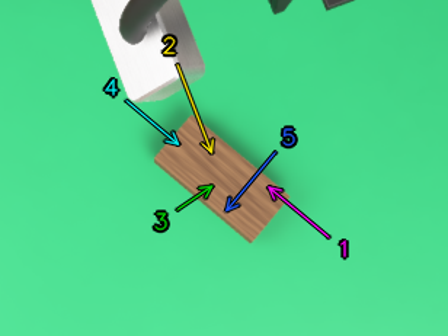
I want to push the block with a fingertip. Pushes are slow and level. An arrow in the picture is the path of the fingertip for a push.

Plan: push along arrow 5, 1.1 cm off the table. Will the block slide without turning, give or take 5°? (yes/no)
no
